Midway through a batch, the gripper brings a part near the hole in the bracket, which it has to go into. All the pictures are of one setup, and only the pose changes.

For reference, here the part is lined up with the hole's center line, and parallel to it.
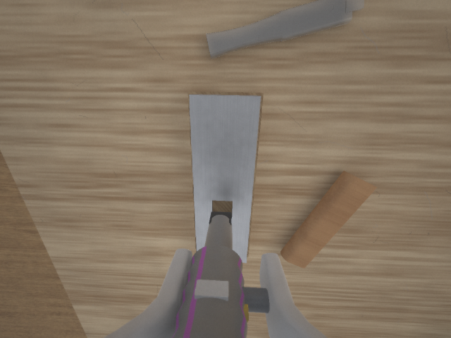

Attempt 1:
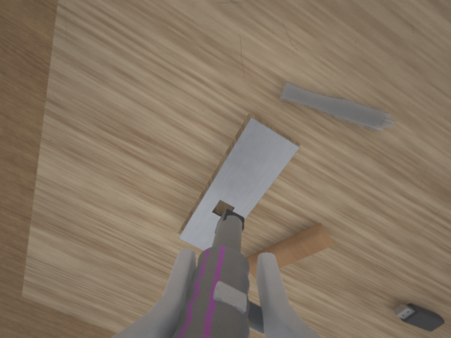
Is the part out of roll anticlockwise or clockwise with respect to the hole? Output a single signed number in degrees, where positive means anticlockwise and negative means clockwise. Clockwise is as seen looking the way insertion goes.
2.3

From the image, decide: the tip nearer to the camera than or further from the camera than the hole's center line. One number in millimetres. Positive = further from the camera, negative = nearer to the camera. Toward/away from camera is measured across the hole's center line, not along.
-12.4

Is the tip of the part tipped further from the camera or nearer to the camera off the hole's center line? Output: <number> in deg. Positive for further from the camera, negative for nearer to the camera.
-1.3

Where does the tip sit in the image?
x=231, y=218

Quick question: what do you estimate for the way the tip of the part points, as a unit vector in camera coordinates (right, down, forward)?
[0.15, -0.34, 0.93]

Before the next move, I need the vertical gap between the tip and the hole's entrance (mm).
25.4

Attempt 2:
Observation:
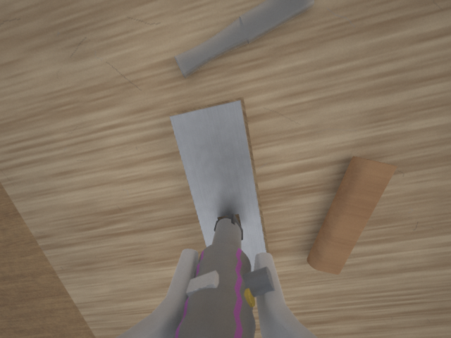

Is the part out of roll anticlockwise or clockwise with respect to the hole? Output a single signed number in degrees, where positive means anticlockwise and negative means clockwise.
16.9

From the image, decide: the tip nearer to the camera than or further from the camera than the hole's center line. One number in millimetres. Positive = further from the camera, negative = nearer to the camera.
-1.7

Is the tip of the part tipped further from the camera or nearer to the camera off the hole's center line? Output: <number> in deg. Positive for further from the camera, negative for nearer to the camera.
2.4

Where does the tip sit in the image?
x=229, y=224

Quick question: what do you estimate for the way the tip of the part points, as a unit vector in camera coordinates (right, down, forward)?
[0.10, -0.22, 0.97]

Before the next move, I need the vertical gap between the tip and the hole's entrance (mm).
1.5

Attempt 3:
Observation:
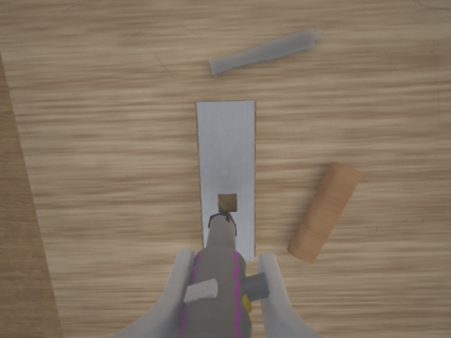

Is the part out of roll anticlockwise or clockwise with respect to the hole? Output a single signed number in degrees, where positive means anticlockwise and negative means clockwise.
22.9

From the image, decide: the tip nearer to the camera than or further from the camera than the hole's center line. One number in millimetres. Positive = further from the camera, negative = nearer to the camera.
3.2

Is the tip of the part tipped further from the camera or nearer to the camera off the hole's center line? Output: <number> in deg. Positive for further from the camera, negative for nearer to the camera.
-10.5

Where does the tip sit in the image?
x=223, y=219

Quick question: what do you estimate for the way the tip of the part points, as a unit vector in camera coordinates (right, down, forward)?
[0.04, -0.32, 0.95]

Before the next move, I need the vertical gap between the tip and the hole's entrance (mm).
17.3

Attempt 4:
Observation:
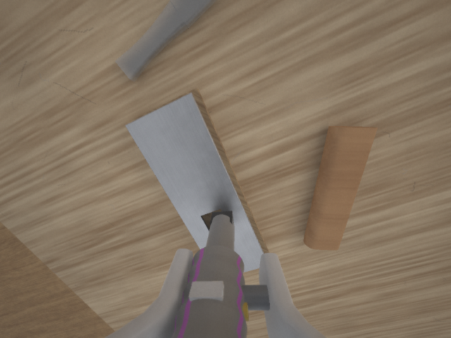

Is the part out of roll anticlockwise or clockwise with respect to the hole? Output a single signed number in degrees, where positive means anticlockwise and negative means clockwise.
-15.7

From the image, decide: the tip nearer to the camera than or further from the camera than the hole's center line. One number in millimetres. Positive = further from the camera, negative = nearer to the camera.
-2.7

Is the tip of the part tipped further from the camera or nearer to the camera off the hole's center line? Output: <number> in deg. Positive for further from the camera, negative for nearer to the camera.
-1.0

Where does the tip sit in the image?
x=223, y=218

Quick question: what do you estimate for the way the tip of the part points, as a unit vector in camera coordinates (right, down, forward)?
[0.07, -0.33, 0.94]

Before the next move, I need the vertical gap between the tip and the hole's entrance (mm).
0.4

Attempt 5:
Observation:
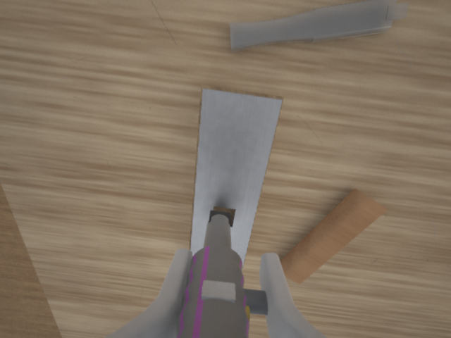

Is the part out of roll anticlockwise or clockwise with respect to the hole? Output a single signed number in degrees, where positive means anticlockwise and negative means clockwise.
-1.3

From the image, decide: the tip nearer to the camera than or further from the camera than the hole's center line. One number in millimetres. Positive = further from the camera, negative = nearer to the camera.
-0.1

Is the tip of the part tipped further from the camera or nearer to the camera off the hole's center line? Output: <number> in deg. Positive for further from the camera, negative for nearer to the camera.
0.0

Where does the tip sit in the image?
x=219, y=218

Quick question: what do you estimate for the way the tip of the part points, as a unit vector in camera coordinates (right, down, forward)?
[0.00, -0.33, 0.94]

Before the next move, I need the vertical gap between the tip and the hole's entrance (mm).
1.9

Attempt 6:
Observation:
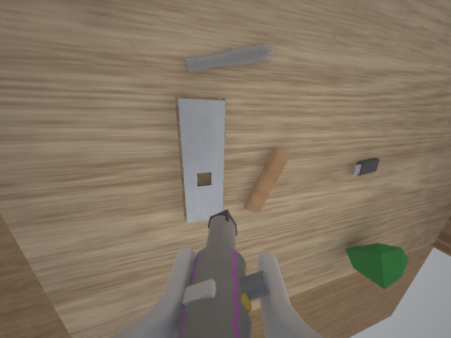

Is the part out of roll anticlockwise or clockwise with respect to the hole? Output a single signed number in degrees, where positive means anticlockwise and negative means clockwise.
29.0

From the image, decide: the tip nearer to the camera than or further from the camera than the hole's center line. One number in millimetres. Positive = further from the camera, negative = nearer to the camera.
0.9

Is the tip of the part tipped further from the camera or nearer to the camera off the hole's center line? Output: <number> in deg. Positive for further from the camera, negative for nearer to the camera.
7.5

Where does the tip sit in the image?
x=223, y=219

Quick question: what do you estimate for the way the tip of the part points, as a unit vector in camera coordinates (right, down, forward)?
[0.04, -0.32, 0.95]

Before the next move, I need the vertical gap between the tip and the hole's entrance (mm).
57.2

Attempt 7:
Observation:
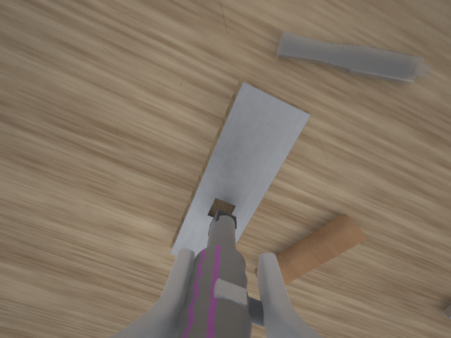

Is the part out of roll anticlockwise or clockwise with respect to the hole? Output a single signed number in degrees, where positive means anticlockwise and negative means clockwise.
-1.8

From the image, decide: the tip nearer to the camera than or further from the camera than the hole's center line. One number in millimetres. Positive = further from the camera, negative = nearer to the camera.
3.7

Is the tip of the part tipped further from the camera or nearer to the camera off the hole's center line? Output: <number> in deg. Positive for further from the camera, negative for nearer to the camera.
-1.2

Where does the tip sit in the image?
x=223, y=219

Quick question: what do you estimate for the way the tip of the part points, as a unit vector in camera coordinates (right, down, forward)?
[0.04, -0.32, 0.95]

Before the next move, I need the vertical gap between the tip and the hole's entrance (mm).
3.1
